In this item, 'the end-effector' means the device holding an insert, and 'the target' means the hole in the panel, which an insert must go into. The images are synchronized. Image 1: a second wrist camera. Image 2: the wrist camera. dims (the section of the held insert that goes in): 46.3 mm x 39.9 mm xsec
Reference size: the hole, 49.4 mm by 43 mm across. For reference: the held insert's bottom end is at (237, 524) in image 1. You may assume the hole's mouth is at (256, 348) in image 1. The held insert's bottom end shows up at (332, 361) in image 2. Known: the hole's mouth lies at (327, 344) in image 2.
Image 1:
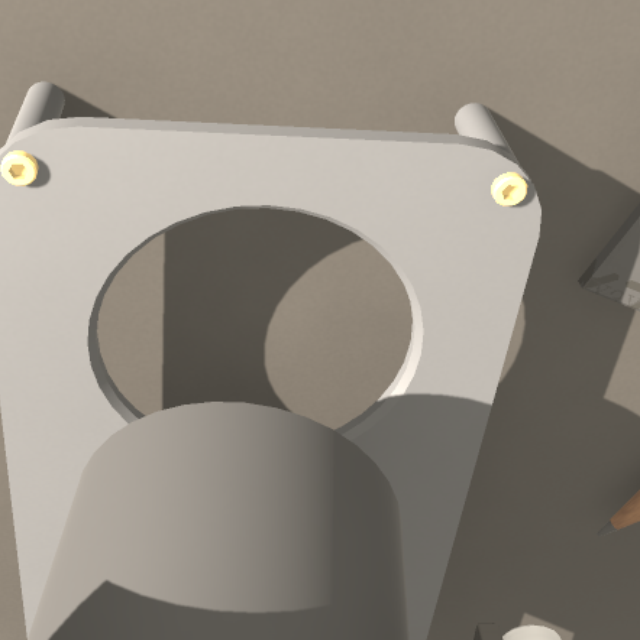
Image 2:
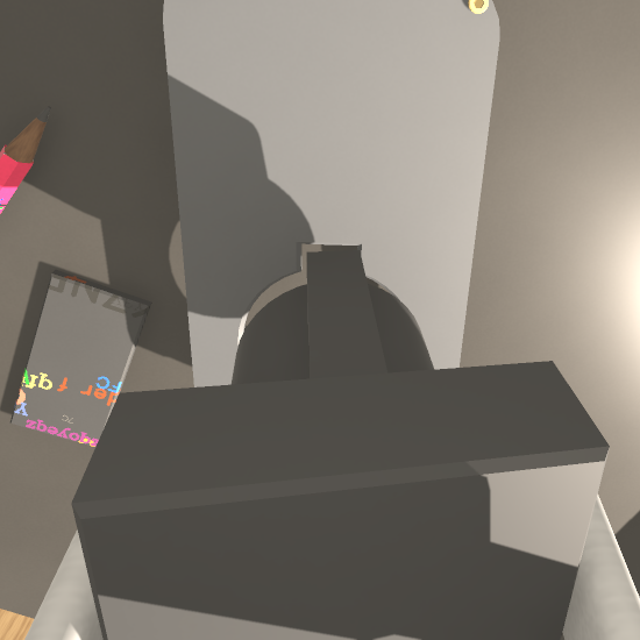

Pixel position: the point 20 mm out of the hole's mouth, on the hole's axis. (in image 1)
(262, 458)

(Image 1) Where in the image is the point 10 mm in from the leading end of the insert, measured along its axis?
(228, 594)

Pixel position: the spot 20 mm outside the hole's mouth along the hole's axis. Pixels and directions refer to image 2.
(321, 400)

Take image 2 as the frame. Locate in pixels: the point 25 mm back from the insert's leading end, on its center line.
(341, 457)

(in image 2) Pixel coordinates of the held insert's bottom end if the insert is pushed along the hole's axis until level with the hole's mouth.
(337, 307)

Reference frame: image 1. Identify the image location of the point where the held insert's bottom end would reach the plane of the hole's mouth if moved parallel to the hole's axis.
(234, 408)

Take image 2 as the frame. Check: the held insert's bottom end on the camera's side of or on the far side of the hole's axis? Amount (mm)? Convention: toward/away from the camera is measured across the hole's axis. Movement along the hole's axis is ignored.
11.1 mm to the camera's side

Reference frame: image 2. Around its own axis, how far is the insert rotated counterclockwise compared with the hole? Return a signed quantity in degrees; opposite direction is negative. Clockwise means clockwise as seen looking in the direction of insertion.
+1

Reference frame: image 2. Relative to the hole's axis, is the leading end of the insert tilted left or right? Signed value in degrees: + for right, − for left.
-7

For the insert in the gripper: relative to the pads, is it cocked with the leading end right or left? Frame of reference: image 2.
left

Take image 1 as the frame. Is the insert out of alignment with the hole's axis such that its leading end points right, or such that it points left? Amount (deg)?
7° right
